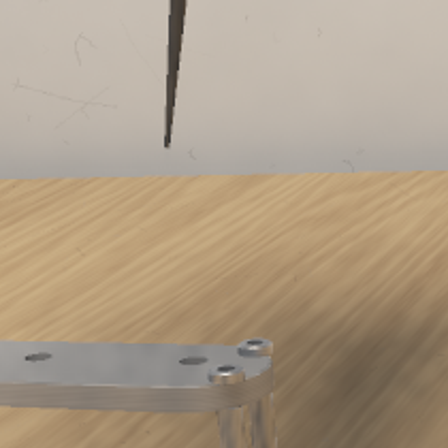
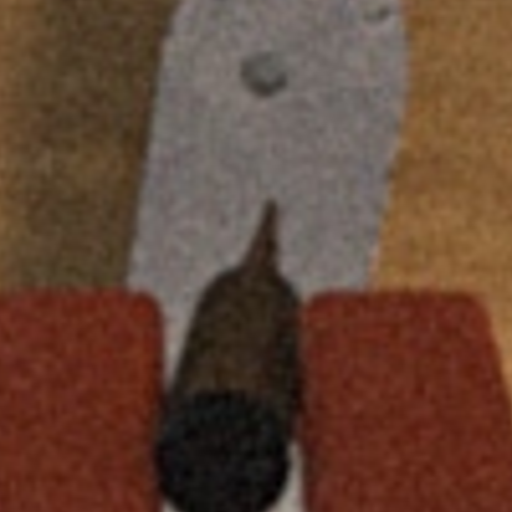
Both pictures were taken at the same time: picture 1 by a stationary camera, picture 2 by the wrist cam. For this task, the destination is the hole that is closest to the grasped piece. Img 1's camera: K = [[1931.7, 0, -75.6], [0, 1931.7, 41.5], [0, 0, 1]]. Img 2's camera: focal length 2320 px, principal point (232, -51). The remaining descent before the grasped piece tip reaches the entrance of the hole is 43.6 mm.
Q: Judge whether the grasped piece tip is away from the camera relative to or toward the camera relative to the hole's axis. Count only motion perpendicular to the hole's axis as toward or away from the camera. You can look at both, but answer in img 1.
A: Toward

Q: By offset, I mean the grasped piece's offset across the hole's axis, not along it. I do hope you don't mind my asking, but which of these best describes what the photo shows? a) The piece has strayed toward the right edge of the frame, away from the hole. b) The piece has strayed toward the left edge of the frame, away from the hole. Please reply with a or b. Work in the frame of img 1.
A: b

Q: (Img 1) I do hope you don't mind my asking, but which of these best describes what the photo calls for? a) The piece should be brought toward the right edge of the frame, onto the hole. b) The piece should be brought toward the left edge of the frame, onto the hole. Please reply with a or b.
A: a

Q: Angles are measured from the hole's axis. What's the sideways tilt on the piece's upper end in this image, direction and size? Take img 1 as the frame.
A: Right, 10°
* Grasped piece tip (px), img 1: (166, 147)
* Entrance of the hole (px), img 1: (193, 360)
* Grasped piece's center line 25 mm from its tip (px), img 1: (176, 20)
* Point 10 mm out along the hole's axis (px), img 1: (188, 311)
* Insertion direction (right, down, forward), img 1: [0.11, 0.99, 0.10]
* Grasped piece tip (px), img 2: (272, 204)
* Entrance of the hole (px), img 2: (263, 73)
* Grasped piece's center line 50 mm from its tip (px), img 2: (250, 313)
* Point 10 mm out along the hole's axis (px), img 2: (260, 98)
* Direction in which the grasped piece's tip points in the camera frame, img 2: [0.05, -0.06, 1.00]
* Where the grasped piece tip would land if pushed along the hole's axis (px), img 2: (283, 78)
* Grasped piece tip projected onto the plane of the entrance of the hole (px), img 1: (188, 364)

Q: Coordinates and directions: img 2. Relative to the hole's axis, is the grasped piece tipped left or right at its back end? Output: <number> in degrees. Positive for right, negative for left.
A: -1
